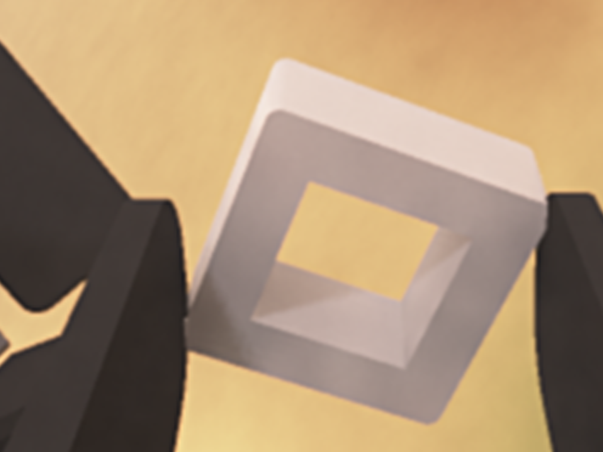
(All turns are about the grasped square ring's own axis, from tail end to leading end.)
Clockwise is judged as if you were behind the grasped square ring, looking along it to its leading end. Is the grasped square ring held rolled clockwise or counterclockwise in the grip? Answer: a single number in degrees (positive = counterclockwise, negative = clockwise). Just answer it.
-23
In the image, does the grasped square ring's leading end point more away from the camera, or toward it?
Away
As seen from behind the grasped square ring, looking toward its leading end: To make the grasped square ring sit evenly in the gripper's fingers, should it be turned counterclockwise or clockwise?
Counterclockwise
